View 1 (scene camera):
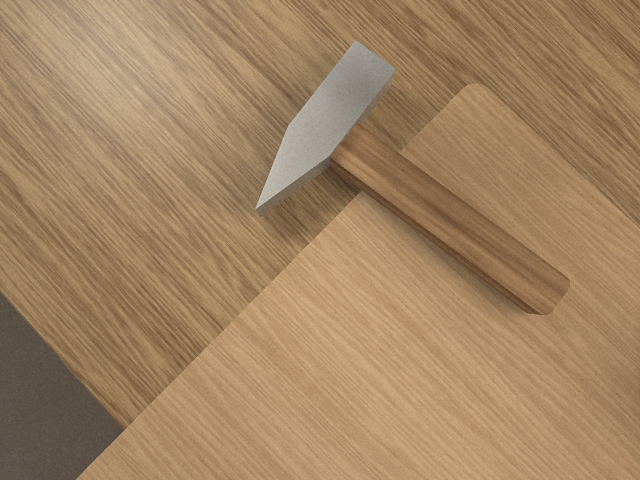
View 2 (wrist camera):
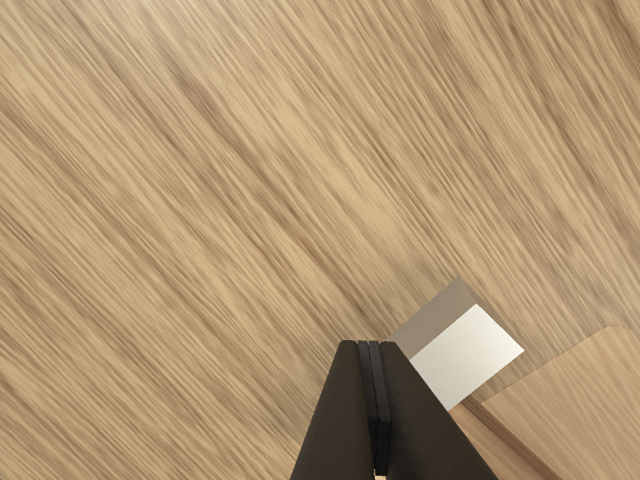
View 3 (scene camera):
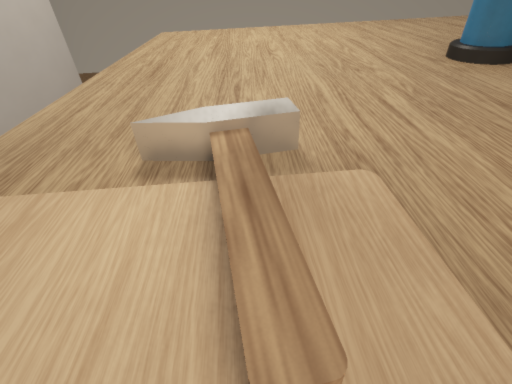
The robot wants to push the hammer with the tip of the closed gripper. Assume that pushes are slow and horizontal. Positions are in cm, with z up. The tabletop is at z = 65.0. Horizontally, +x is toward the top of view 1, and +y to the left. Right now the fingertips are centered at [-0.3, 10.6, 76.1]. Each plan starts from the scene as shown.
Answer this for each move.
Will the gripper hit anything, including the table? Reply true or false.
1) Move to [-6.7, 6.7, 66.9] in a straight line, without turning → true
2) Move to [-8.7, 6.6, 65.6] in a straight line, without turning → true
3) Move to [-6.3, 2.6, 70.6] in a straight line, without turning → false
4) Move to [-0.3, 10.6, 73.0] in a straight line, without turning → false
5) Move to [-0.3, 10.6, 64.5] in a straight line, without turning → true
